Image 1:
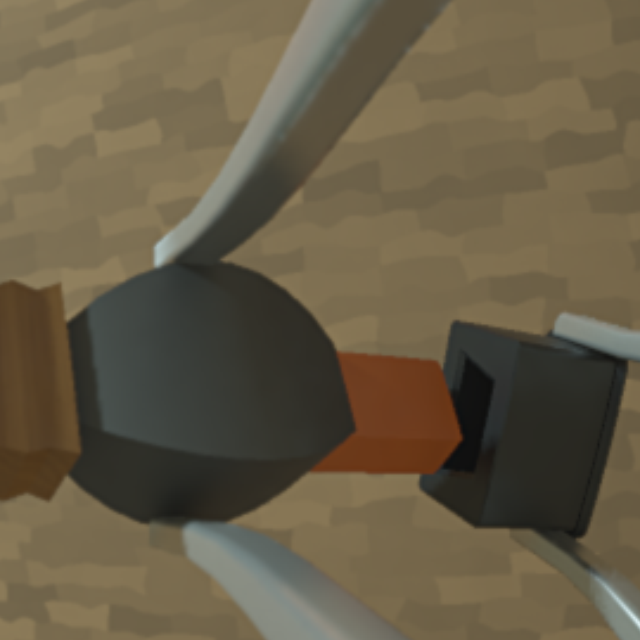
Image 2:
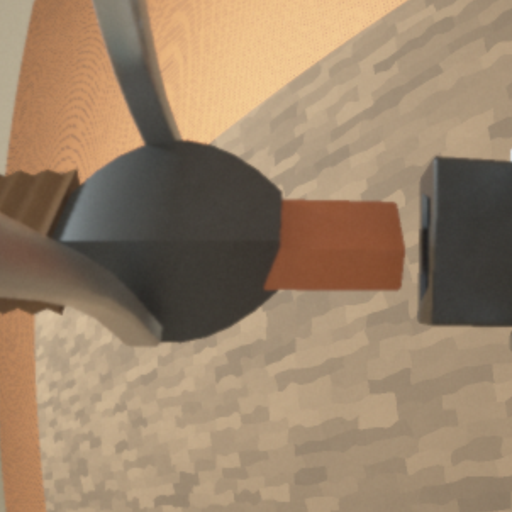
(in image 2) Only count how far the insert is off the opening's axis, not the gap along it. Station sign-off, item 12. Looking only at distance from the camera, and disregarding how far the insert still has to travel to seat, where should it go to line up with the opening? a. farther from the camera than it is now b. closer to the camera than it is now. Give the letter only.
b
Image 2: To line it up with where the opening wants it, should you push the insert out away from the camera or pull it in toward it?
Pull in
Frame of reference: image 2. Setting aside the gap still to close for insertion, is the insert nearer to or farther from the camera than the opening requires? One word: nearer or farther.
farther
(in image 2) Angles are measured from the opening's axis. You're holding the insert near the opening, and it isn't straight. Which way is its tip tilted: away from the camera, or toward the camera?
away
